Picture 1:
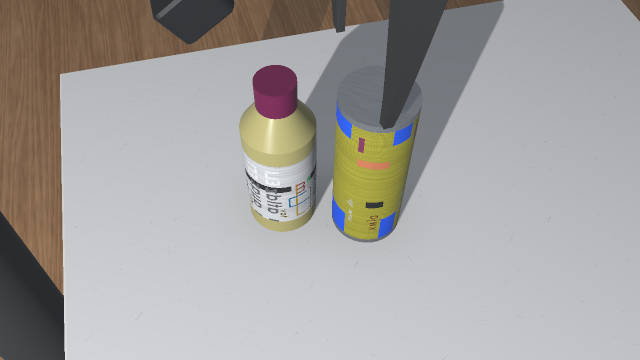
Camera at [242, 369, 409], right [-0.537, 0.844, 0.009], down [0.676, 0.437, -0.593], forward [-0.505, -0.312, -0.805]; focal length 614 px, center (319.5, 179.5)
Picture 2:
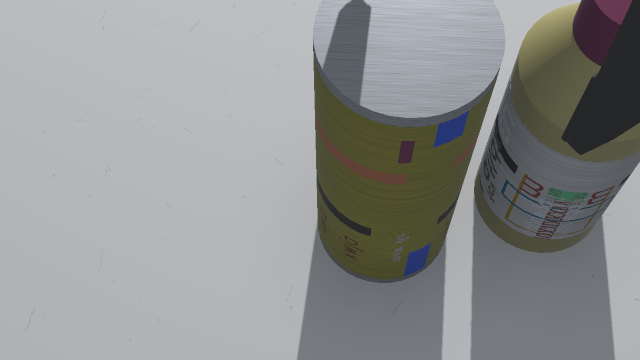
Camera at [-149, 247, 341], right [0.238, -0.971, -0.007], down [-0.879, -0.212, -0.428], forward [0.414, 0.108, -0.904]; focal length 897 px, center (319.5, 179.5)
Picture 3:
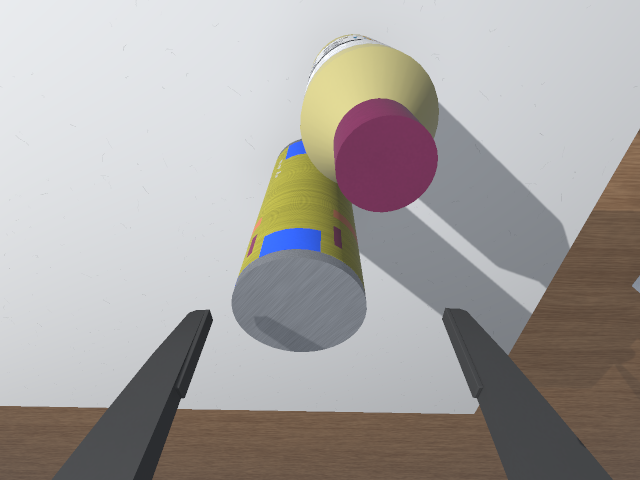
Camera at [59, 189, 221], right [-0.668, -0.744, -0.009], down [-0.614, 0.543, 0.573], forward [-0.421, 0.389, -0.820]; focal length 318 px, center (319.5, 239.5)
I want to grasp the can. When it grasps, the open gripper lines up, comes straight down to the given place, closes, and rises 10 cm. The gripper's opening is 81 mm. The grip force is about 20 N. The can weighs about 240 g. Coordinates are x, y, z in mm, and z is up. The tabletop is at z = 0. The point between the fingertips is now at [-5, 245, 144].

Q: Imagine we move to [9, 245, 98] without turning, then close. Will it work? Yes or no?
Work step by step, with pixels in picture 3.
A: Open fingertips: [214, 219] and [394, 217]
Their height above the table: 98 mm
Way in: clear.
The fingers overlap it by 36 mm from their tips.
They meet a corner or a slope.
That's too steep for friction to hold.
Answer: No

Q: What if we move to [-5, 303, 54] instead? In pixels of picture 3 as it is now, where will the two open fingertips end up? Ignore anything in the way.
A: [196, 249] and [320, 248]

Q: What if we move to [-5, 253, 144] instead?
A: [197, 325] and [421, 324]
